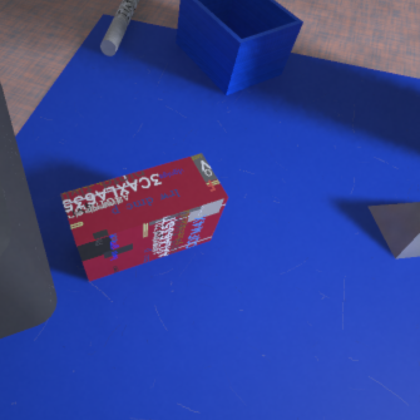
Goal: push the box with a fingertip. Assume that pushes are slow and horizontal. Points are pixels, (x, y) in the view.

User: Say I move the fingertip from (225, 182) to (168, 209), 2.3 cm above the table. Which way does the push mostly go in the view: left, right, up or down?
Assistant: left

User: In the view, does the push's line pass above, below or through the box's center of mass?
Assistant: Through it

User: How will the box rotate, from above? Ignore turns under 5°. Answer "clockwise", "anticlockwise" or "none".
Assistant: none
